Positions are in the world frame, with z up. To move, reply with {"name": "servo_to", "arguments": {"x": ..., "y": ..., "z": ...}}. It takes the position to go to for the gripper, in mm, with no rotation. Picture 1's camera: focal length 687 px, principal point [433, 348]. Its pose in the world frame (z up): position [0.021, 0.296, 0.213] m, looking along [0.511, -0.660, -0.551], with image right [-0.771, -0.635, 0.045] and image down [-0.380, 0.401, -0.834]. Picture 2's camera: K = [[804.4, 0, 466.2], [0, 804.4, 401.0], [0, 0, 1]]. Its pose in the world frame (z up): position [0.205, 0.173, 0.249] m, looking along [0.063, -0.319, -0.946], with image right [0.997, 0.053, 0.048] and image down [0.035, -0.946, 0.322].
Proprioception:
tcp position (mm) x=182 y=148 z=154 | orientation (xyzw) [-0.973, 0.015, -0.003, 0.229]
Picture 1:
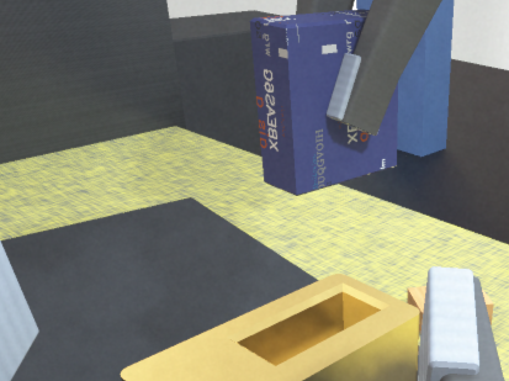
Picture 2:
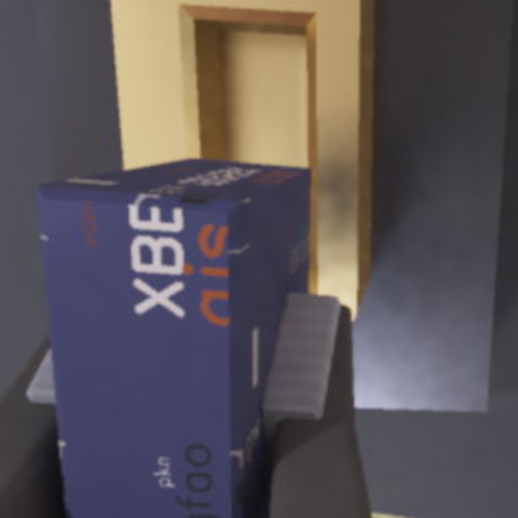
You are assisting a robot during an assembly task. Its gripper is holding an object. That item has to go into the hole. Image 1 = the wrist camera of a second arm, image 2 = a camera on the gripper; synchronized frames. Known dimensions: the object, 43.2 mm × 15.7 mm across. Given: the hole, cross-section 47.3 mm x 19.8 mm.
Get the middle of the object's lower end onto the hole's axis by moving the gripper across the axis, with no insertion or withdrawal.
{"name": "servo_to", "arguments": {"x": 174, "y": 168, "z": 154}}
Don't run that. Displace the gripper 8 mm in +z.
{"name": "servo_to", "arguments": {"x": 182, "y": 148, "z": 162}}
